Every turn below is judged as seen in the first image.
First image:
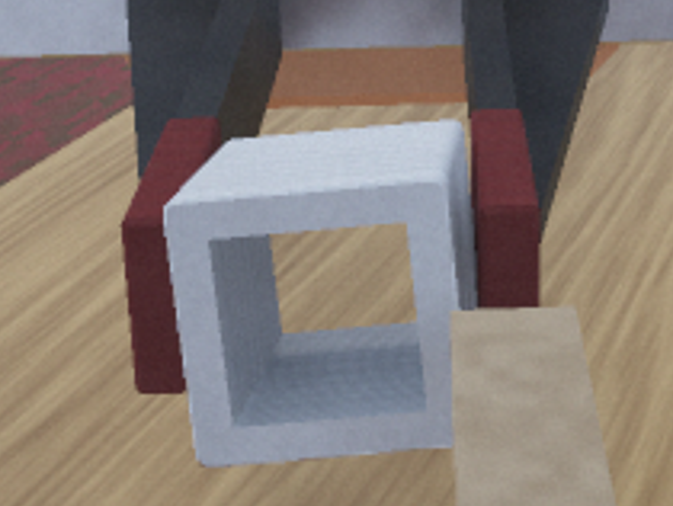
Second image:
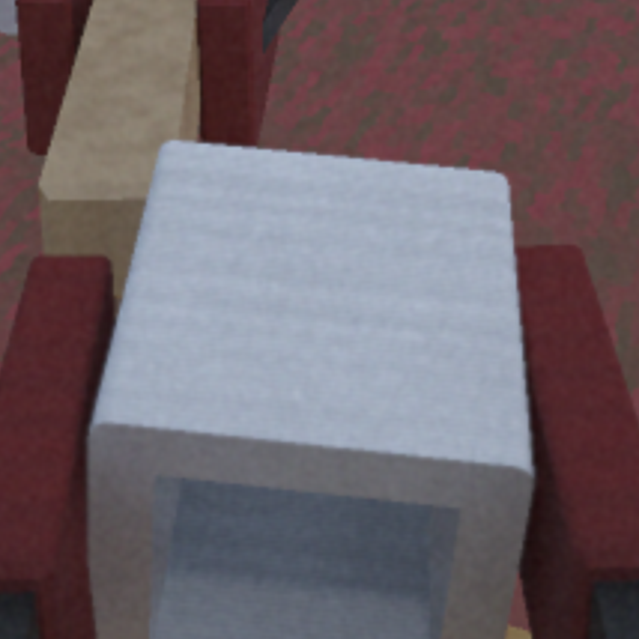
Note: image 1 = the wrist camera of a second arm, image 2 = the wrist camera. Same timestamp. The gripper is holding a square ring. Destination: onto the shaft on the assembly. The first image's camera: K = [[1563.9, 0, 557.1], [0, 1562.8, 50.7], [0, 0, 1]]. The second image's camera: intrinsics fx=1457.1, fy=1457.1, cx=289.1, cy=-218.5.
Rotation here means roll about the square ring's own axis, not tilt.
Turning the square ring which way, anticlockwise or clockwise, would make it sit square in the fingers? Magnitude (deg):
clockwise, 5°
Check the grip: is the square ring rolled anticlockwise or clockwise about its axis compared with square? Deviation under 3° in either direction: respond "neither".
anticlockwise
